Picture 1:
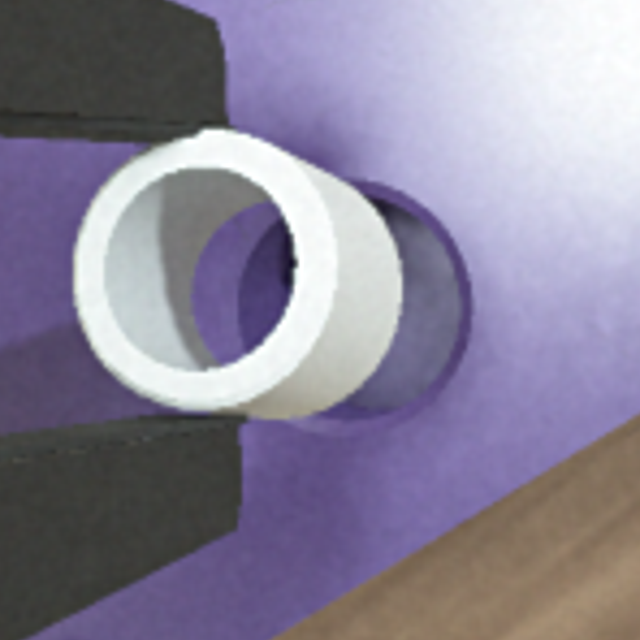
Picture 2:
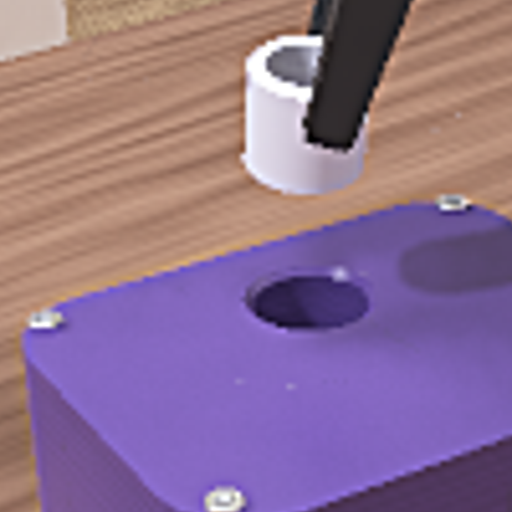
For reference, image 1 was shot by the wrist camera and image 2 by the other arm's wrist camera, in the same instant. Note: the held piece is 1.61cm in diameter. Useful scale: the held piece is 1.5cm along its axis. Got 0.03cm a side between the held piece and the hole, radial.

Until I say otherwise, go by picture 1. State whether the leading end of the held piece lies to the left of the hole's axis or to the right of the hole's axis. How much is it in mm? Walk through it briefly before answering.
Leading end at [278, 292], hole at [343, 308]
Gap along the axis ≈ 21.7 mm
Pushed straight in, it lands at [350, 287]
Its miss has a component of 6.8 px right
Scale that way ≈ 13.49 px/mm
Offset = 6.8 / 13.49 = 0.5 mm
Answer: Right, 0.5 mm
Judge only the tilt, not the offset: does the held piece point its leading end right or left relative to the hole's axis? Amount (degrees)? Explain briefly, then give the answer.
Leading end at [278, 292]
10 mm back along its center line: [225, 276]
If it were straight, that would be at [237, 295]
The difference has a component of 12.6 px left
At about 16.4 px/mm, that's 12.6 / 16.4 = 0.8 mm
Its back end leans asin(0.8 / 10) = 5° that way, so its leading end points right
Answer: Right, 5°
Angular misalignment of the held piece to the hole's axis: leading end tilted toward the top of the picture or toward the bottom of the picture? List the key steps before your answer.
Leading end at [278, 292]
10 mm back along its center line: [225, 276]
If it were straight, that would be at [237, 295]
The difference has a component of 19.1 px toward the top of the picture
At about 17.0 px/mm, that's 19.1 / 17.0 = 1.1 mm
Its back end leans asin(1.1 / 10) = 6° that way, so its leading end points toward the bottom of the picture
Answer: Down
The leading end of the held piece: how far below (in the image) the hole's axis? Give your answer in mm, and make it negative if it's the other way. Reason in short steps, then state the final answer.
Leading end at [278, 292], hole at [343, 308]
Gap along the axis ≈ 21.7 mm
Pushed straight in, it lands at [350, 287]
Its miss has a component of 21.1 px toward the top of the picture
Scale that way ≈ 13.75 px/mm
Offset = 21.1 / 13.75 = 1.5 mm
Answer: -1.5
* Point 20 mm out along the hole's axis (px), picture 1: [277, 316]
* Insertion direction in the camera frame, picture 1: [0.30, -0.07, 0.95]
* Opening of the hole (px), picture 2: [310, 297]
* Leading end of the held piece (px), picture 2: [304, 161]
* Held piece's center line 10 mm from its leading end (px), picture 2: [308, 96]
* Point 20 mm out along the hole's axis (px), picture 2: [308, 168]
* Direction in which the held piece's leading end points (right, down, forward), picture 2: [-0.08, 0.77, 0.64]
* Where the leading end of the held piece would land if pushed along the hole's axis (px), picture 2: [306, 302]
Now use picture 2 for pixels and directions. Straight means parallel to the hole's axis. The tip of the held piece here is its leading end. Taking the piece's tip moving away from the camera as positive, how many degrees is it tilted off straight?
7°
